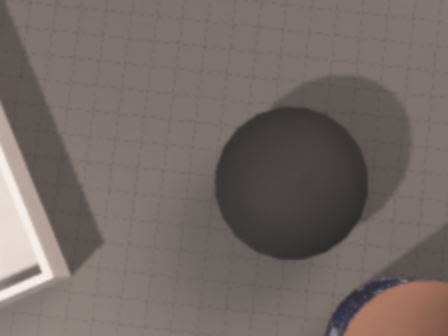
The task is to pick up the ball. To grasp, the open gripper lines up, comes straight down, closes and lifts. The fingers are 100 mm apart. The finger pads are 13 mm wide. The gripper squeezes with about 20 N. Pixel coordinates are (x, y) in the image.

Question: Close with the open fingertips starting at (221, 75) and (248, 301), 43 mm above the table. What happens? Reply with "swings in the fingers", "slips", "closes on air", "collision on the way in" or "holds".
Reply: slips
